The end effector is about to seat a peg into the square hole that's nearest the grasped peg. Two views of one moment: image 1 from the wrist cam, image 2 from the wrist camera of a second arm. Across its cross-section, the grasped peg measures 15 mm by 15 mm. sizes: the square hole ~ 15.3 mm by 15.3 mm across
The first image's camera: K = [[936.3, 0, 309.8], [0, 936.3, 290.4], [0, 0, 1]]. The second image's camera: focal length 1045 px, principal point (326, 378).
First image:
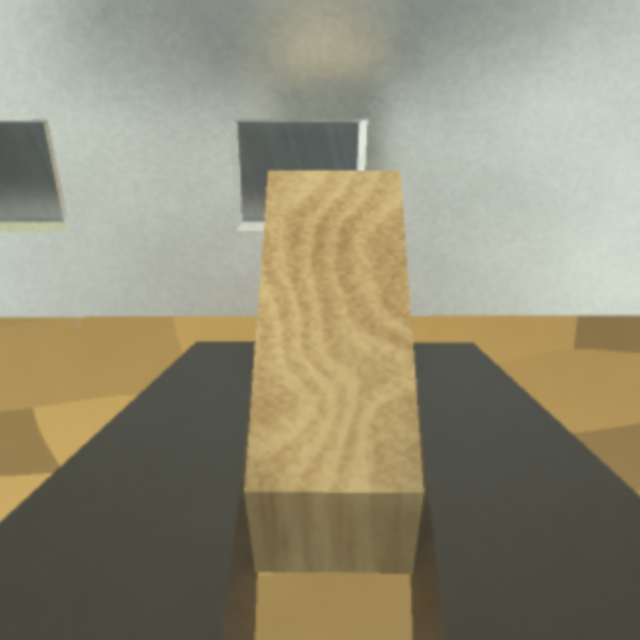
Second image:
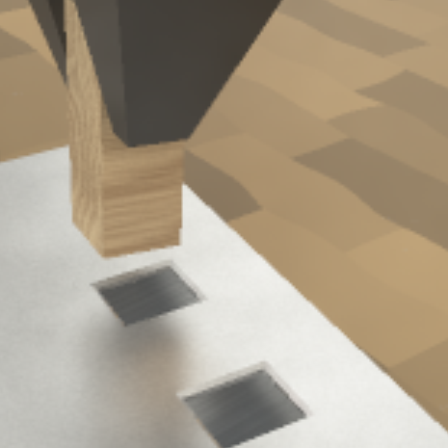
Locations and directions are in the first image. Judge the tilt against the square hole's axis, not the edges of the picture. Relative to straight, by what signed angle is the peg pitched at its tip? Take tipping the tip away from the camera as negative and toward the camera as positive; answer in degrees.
+8°
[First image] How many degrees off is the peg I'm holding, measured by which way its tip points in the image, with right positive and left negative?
2°
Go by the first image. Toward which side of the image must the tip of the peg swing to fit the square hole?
Left
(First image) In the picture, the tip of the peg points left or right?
right
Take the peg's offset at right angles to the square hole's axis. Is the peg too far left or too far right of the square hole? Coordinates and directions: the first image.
right
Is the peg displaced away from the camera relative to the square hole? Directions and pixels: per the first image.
No
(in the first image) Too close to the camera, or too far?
Too close.
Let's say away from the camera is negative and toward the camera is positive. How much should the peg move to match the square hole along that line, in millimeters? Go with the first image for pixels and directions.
-1.1 mm
